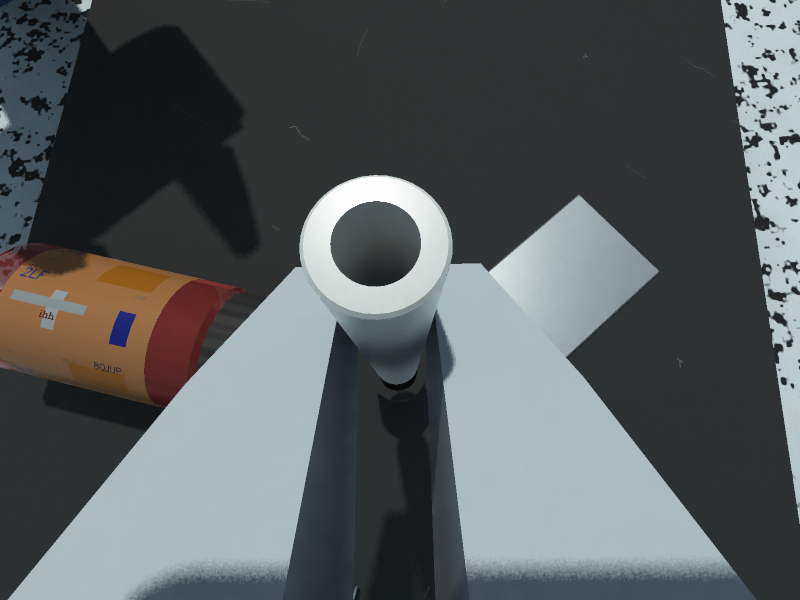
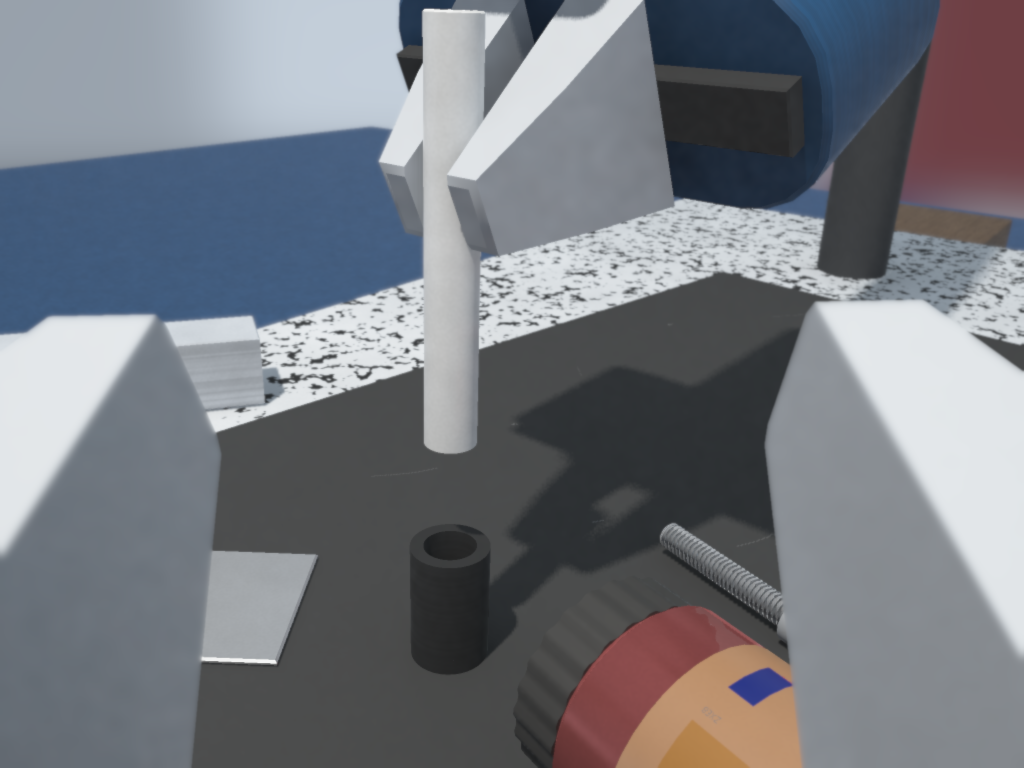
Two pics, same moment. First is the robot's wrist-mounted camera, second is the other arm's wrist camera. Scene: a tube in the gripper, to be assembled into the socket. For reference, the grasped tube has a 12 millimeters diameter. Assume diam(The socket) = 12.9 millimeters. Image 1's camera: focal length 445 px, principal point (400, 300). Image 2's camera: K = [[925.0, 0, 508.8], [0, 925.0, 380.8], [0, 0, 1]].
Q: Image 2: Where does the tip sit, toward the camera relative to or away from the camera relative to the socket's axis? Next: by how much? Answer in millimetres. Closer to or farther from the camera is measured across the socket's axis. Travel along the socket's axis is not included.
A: 0 mm
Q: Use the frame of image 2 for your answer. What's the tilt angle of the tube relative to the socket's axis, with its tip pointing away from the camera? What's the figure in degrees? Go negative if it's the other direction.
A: 0
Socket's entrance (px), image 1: (397, 371)
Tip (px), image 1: (396, 362)
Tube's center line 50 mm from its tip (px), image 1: (391, 331)
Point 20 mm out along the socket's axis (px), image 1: (396, 365)
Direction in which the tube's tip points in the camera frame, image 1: [0.01, 0.24, 0.97]
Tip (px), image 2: (450, 441)
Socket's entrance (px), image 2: (450, 545)
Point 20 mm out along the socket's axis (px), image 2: (450, 470)
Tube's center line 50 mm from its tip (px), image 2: (452, 224)
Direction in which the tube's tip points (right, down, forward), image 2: [-0.03, 0.93, 0.38]
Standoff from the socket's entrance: 28 mm
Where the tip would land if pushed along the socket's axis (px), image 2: (449, 545)
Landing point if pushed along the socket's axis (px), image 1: (397, 370)
